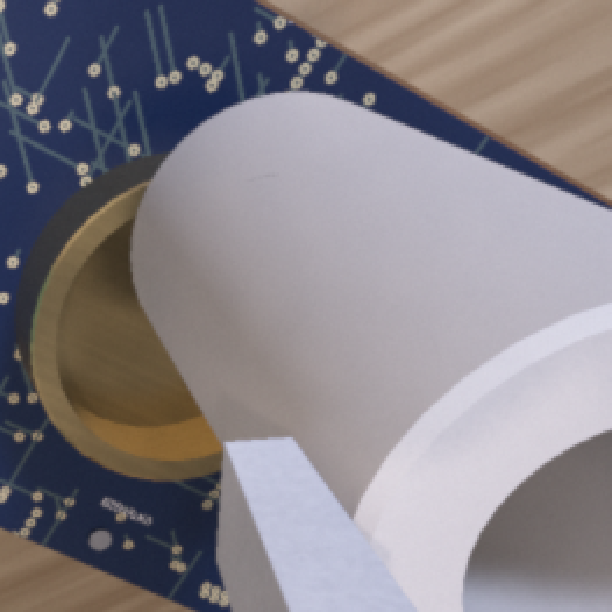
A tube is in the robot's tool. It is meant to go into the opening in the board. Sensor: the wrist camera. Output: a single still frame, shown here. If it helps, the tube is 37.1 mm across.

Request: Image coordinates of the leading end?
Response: (271, 240)
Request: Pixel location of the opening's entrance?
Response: (190, 335)
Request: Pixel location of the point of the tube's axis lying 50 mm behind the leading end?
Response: (413, 367)
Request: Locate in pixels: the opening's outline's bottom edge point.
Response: (172, 460)
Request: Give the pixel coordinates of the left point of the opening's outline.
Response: (55, 335)
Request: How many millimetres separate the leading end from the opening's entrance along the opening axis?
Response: 3.7 mm
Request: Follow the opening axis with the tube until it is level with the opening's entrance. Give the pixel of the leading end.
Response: (261, 234)
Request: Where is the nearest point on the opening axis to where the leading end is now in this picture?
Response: (198, 342)
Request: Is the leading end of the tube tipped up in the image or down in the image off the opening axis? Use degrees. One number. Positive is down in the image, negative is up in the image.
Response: -2
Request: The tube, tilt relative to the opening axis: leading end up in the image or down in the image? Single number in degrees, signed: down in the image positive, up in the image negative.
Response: -2
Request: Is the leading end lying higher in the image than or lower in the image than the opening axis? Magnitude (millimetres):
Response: Higher, 14.1 mm
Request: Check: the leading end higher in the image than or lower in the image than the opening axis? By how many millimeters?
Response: Higher, 14.1 mm
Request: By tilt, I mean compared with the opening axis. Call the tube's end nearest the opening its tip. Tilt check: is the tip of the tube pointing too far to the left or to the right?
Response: right
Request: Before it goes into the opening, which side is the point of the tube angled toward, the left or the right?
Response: It's angled toward the right.
